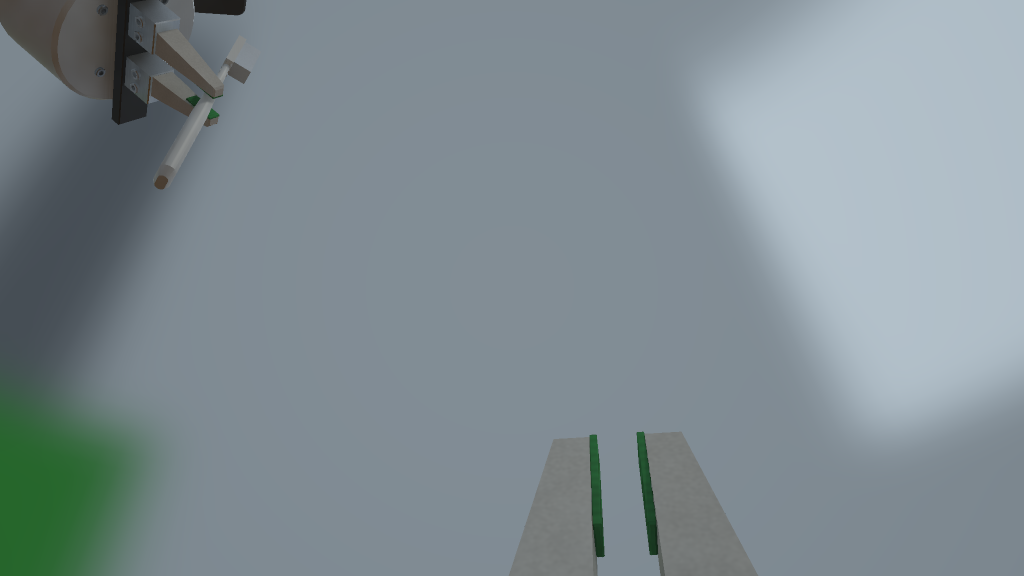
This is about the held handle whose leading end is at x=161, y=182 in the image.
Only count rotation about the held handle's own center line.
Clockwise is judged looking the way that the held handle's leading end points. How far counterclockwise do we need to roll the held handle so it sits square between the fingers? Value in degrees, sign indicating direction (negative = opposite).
-14.0
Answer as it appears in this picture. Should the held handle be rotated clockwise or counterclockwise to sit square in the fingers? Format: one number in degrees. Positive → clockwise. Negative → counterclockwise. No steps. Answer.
-14.0
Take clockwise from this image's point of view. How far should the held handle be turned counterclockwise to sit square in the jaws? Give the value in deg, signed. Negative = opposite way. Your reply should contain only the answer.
14.0
